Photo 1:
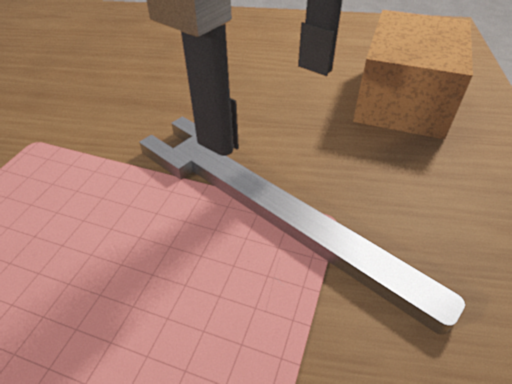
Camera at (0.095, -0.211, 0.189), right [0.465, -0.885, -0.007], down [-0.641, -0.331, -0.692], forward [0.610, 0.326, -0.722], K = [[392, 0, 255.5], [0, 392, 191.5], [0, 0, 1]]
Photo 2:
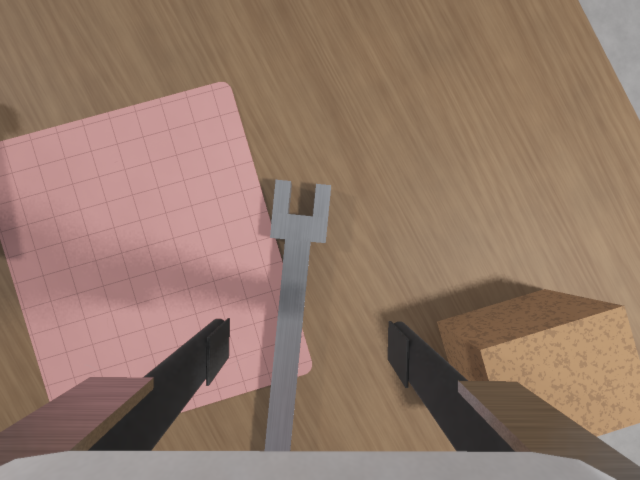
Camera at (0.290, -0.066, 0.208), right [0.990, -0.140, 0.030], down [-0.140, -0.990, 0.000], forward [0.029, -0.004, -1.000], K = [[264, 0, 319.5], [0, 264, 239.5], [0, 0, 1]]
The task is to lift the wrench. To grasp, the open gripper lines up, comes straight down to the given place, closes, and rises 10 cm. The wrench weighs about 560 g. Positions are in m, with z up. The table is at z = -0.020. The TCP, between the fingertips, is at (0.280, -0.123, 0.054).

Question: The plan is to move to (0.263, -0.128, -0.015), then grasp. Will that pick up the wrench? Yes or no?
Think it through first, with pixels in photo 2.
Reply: Open fingertips: (235, 315) and (344, 317)
Their height above the table: 0.005 m
Way in: clear.
The fingers overlap it by 0.007 m from their tips.
Width at the pads: 0.021 m
Once gripped, the pads press on it head-on.
Weight: about 560 g
Center of mass: (290, 317), 0.000 m horizontally from the middle of where it's gripped
The pads can hold that.
Answer: Yes

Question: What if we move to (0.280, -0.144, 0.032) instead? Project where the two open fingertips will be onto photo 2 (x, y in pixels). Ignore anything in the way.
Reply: (244, 356) and (382, 357)

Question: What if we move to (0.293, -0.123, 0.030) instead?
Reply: (259, 321) and (395, 323)
